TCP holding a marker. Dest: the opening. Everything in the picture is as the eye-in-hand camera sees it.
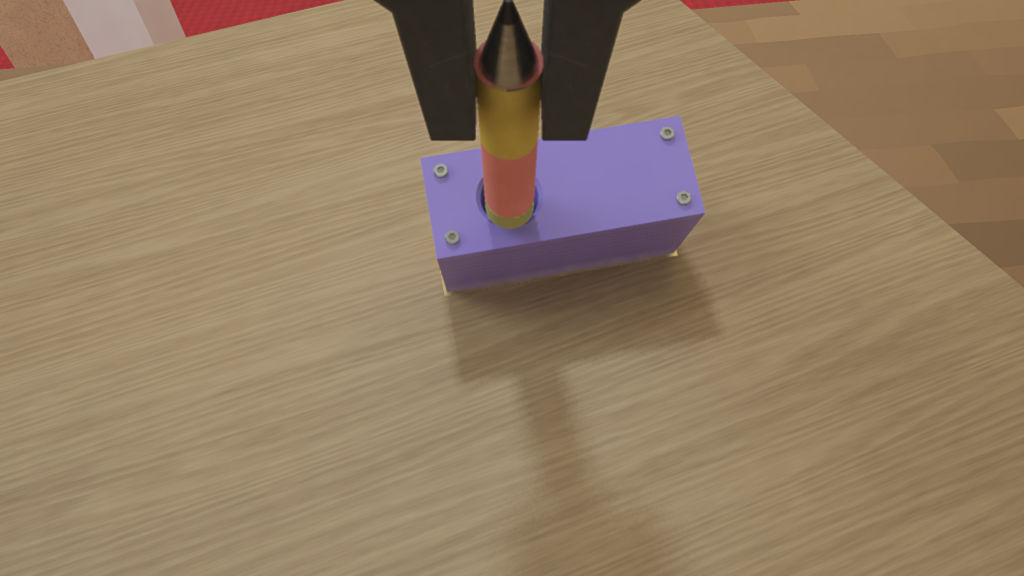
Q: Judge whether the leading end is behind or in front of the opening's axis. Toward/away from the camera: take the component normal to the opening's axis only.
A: in front

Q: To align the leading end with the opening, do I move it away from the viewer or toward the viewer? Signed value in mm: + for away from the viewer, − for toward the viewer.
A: 4.4

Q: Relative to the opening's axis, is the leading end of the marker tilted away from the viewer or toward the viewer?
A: toward

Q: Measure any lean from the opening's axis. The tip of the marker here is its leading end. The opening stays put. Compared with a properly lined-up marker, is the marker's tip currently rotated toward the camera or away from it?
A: The tip is rotated 4° toward the camera.

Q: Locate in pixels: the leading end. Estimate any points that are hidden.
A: x=509, y=208

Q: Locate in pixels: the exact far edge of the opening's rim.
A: x=510, y=168

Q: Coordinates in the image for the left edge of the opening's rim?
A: x=480, y=195

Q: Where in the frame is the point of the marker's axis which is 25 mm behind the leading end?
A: x=509, y=168

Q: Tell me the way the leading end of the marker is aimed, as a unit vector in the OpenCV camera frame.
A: [0.00, 0.32, 0.95]

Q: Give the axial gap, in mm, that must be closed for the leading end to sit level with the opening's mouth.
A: 1.5 mm

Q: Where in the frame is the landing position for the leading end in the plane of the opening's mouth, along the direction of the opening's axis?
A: x=509, y=209
